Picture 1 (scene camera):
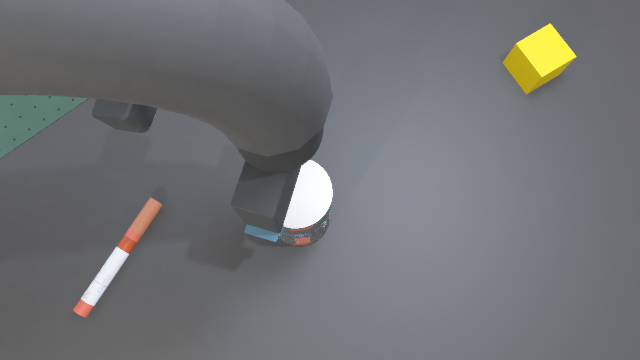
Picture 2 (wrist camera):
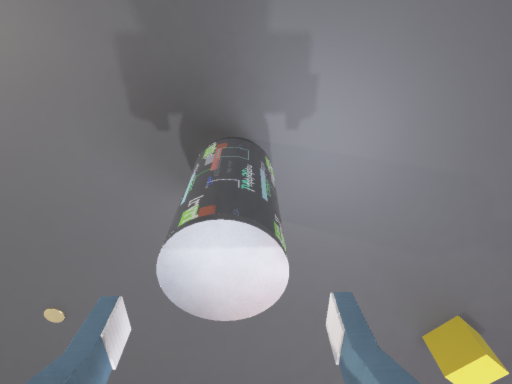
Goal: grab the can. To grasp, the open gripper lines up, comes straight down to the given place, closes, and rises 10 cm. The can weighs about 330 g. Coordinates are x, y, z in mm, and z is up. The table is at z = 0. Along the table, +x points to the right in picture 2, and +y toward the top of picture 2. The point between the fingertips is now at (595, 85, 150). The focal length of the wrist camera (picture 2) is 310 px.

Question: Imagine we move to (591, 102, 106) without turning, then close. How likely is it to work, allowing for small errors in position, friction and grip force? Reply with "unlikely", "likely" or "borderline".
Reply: borderline
